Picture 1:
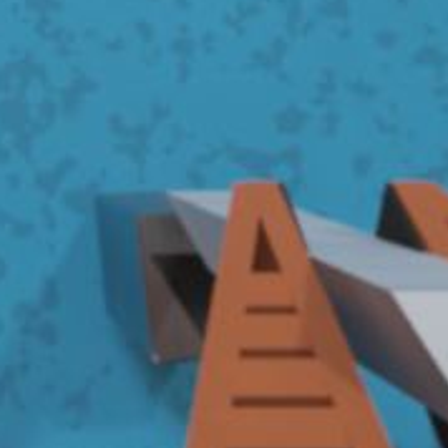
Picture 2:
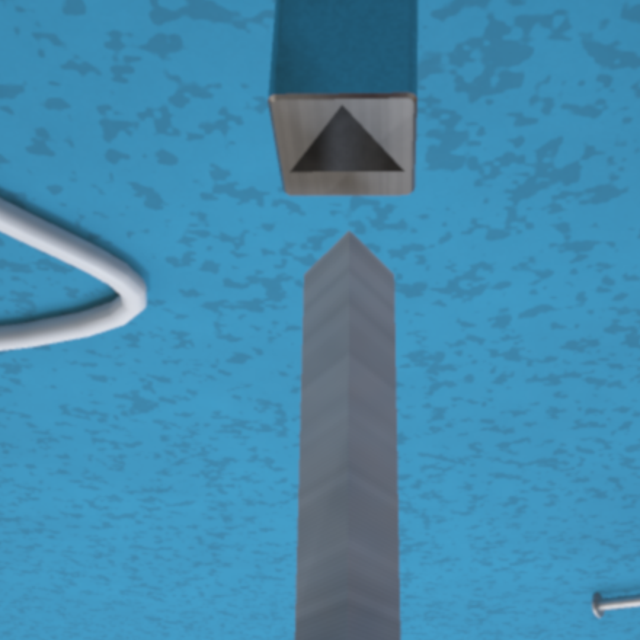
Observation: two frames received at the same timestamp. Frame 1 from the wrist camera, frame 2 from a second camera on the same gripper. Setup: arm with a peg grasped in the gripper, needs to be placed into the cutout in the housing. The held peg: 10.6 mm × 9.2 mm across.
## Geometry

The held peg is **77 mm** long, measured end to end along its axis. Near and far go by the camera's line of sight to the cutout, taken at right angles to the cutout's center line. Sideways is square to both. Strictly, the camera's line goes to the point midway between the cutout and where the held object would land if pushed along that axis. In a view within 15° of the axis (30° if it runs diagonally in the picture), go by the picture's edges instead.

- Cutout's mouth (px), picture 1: (200, 284)
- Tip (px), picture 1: (205, 216)
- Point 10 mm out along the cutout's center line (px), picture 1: (221, 296)
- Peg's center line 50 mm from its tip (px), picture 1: (339, 279)
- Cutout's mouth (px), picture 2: (345, 150)
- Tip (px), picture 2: (349, 260)
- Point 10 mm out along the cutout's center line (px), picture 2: (342, 227)
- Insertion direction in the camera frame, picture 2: [0.04, -0.92, 0.40]
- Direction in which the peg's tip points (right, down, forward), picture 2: [0.02, -0.91, 0.41]
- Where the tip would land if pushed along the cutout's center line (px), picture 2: (351, 198)
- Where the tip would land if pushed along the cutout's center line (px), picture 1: (188, 210)

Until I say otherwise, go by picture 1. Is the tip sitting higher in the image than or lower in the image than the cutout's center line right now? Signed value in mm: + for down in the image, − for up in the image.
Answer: -7.8

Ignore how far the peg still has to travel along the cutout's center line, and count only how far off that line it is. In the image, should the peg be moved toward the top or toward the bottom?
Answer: Bottom

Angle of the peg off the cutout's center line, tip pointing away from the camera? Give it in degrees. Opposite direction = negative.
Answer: 1

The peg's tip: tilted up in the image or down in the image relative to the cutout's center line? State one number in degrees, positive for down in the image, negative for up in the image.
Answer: -1

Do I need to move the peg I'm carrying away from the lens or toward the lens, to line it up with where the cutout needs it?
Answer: I need to move it away from the lens.

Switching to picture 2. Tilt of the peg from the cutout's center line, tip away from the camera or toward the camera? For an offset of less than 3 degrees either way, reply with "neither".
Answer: neither

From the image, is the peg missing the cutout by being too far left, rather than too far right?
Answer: No

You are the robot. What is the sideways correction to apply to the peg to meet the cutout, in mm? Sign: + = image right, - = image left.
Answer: -0.9 mm
